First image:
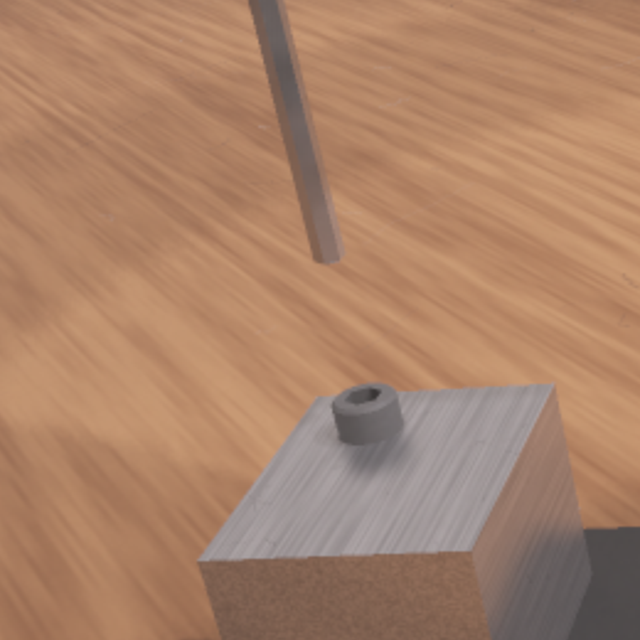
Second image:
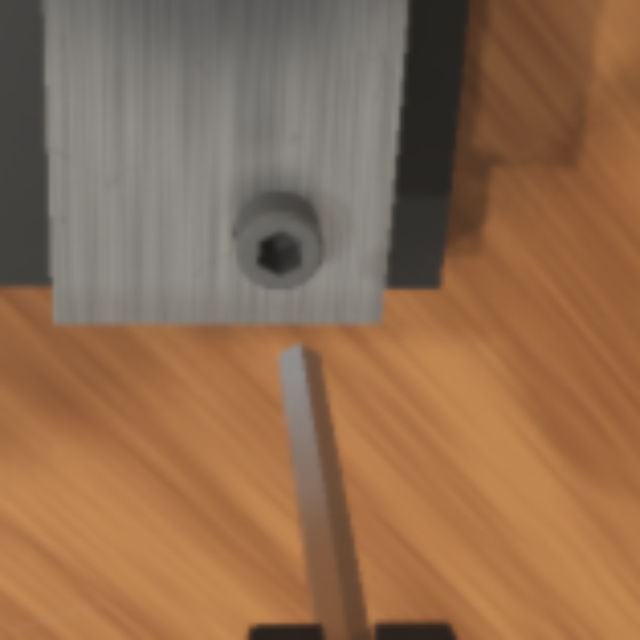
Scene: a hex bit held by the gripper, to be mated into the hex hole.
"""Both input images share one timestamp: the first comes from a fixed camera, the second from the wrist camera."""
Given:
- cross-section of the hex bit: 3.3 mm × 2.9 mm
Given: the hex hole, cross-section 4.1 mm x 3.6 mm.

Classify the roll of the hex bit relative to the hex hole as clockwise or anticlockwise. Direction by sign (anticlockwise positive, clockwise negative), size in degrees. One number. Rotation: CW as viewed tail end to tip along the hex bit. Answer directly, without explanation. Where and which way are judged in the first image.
0
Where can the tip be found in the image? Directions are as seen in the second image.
[298, 362]
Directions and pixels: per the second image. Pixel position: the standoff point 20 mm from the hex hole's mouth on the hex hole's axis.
[304, 395]
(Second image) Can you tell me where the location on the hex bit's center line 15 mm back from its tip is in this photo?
[319, 493]
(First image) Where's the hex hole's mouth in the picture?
[363, 396]
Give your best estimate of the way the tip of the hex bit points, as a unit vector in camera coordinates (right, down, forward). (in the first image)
[0.14, 0.88, 0.46]
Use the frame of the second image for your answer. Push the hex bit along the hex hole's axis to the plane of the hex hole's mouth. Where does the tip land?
[280, 256]
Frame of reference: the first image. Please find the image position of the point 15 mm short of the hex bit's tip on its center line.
[295, 118]
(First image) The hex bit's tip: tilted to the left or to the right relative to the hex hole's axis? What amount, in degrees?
0°
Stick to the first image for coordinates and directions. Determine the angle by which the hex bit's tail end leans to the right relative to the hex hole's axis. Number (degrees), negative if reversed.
0
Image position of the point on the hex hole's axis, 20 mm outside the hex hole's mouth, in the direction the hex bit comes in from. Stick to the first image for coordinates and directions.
[319, 218]
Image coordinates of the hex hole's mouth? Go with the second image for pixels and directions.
[280, 253]
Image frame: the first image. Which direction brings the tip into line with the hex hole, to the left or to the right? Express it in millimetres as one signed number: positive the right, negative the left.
-0.1
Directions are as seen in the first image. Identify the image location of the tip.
[330, 259]
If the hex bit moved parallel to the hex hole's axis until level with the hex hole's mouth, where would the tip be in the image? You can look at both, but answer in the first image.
[363, 394]
